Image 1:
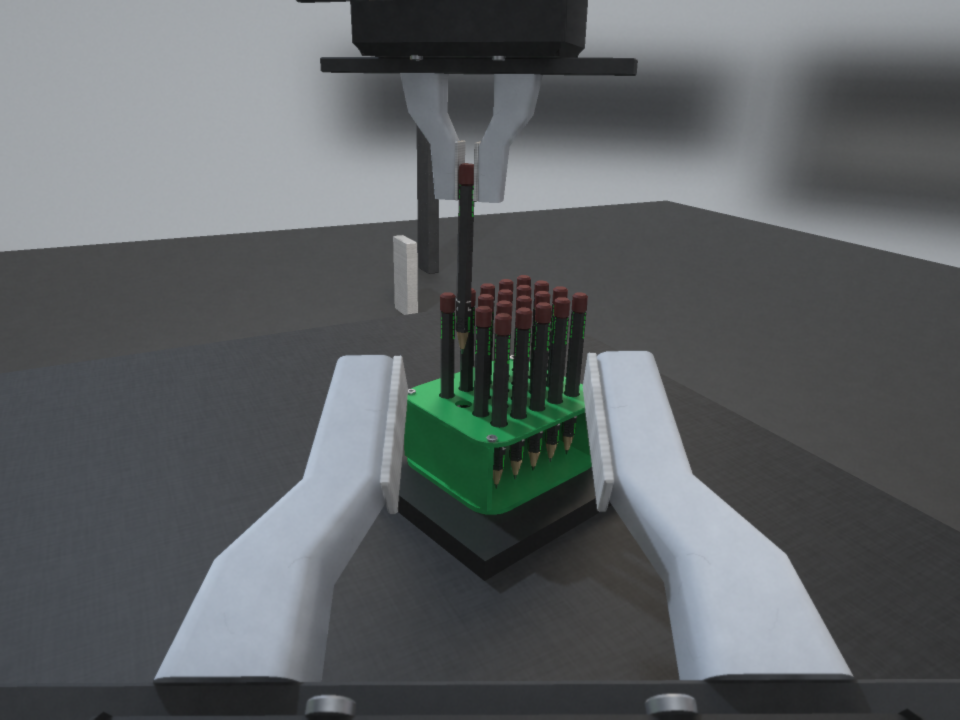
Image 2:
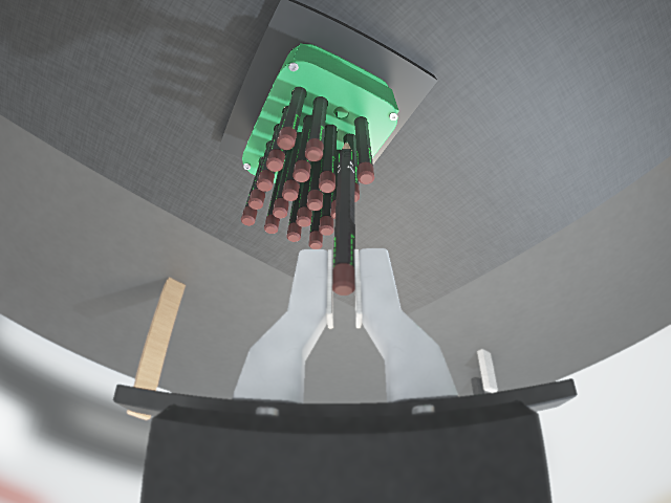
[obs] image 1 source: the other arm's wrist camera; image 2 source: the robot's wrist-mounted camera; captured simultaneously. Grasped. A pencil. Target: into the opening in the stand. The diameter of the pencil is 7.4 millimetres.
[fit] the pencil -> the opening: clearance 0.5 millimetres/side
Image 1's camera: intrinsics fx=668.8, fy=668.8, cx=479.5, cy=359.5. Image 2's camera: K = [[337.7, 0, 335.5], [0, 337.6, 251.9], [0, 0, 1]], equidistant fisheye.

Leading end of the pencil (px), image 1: [462, 353]
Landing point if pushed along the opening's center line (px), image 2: [346, 119]
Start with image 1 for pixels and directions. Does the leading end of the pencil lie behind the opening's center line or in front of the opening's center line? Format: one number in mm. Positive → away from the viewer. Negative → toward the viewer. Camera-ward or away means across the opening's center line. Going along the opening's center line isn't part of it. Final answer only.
5
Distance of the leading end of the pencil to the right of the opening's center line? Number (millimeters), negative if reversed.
-1
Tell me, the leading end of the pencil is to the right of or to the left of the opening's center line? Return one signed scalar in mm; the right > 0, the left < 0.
-1
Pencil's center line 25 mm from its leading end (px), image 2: [346, 170]
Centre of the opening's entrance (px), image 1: [463, 404]
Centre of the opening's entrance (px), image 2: [341, 113]
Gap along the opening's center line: 25 mm
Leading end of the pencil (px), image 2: [346, 141]
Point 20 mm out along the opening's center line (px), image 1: [464, 366]
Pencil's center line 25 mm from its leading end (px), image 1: [463, 304]
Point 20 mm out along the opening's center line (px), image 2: [341, 130]
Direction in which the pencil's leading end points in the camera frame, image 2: [0.03, -0.75, 0.66]
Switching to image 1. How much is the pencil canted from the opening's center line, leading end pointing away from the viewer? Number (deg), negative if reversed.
1
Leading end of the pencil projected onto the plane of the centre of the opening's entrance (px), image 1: [461, 399]
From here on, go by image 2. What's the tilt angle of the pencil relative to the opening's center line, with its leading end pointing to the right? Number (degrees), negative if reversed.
1
